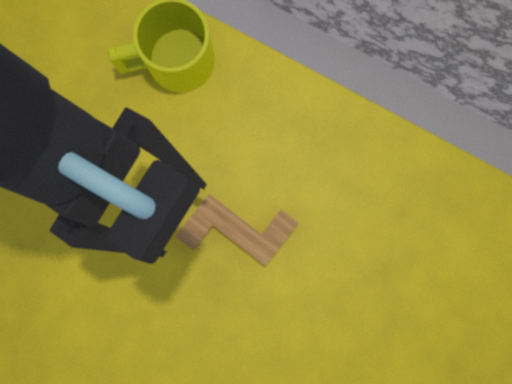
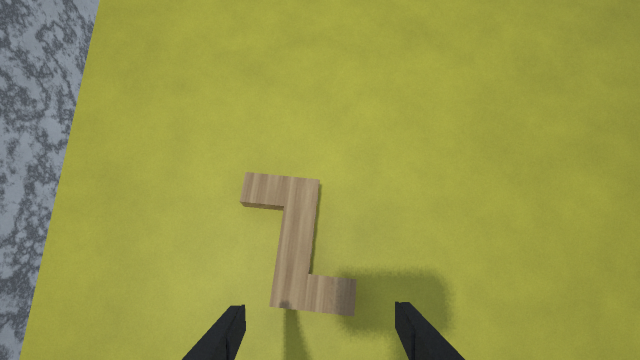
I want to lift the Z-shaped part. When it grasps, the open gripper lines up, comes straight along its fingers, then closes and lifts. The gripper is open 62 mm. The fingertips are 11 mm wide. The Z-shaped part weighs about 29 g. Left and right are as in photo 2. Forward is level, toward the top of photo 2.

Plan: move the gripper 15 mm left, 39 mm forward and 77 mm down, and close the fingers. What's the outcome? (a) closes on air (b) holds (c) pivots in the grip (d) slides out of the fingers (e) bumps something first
b

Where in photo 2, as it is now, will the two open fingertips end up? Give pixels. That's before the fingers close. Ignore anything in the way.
[252, 247] and [343, 246]

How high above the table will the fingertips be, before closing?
13 mm

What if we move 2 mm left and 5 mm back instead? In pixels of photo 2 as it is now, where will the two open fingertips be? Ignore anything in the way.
[239, 329] and [389, 326]

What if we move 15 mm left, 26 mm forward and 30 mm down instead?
[233, 261] and [350, 258]
